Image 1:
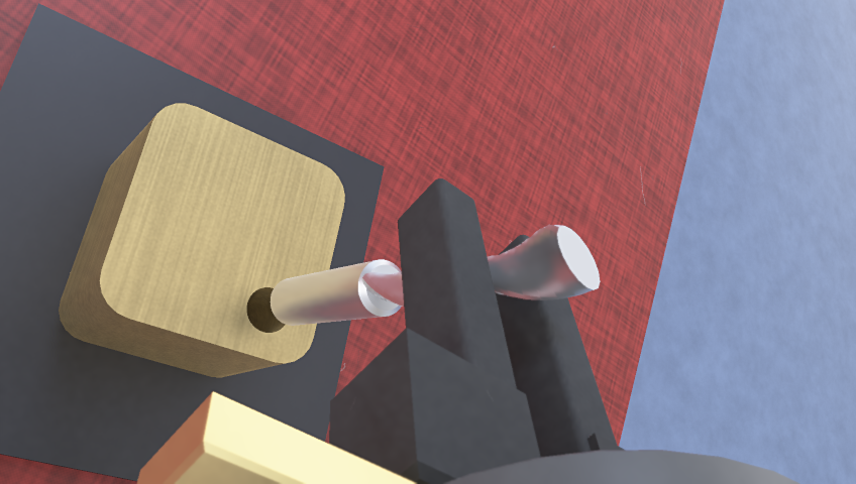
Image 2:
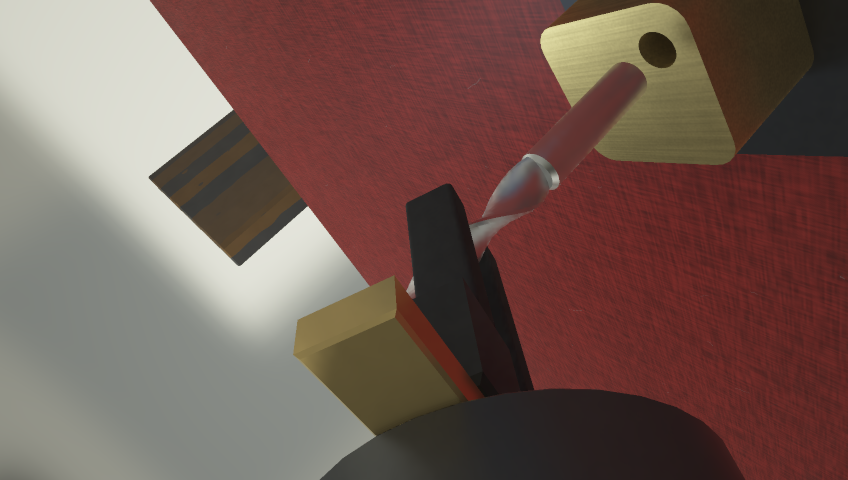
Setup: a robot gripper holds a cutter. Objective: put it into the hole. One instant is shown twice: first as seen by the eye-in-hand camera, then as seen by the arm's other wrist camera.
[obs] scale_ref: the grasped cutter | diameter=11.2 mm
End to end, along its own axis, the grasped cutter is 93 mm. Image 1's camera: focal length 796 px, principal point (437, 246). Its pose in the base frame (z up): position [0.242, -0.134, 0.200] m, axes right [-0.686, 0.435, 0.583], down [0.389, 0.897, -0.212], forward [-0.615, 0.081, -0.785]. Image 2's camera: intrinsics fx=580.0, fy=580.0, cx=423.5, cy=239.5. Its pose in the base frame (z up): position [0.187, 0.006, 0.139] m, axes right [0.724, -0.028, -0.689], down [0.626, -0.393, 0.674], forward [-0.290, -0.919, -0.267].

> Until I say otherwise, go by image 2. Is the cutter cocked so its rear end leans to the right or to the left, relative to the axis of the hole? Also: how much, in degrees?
1° right
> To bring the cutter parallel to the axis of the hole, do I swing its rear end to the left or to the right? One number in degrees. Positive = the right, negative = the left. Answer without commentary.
-1
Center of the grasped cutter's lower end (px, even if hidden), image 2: (629, 78)
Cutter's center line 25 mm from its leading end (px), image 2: (576, 133)
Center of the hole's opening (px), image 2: (657, 50)
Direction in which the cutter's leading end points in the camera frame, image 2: [0.66, -0.66, 0.35]
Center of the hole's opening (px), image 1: (268, 310)
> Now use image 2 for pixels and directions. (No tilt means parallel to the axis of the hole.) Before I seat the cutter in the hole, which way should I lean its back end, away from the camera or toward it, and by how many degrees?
Away from the camera, by 5 degrees.
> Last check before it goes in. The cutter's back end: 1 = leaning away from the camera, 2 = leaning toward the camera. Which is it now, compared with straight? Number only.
2
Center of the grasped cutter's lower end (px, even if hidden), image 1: (290, 302)
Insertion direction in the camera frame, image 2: [0.69, -0.67, 0.27]
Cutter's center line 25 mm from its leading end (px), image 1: (342, 294)
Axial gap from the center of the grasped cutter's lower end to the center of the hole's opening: 0.0126 m
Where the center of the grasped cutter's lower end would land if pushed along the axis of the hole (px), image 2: (657, 50)
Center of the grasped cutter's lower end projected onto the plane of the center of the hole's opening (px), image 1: (268, 309)
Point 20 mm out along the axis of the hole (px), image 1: (304, 297)
